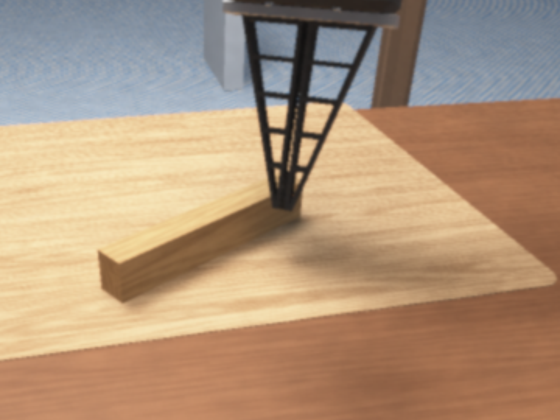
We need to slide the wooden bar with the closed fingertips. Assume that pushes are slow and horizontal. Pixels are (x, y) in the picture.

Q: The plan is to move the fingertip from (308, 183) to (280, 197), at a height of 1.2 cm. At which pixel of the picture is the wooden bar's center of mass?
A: (210, 231)

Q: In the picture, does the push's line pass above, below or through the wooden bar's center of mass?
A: Through it

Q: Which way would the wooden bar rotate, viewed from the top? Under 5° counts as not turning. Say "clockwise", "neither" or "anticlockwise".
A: neither
